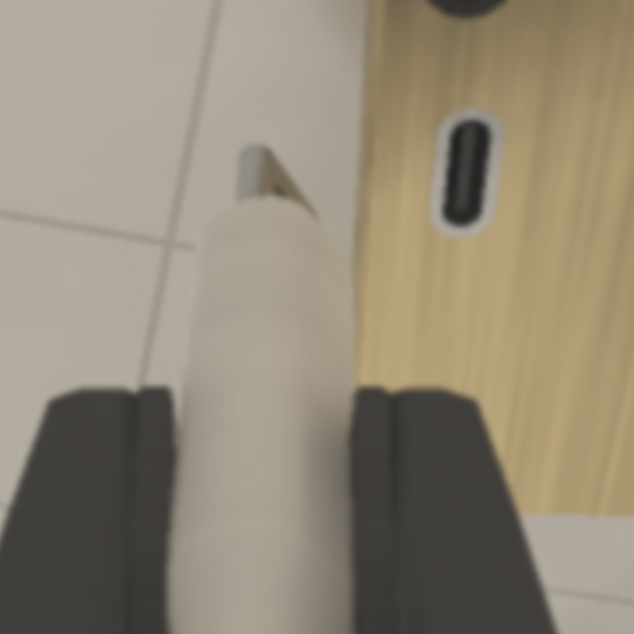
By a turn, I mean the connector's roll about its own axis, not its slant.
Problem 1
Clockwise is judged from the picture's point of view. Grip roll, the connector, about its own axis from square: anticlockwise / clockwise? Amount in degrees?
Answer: 30° anticlockwise
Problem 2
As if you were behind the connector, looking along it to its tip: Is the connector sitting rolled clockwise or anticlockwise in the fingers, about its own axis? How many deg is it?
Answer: 30° anticlockwise
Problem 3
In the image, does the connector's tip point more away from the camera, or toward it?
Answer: Away
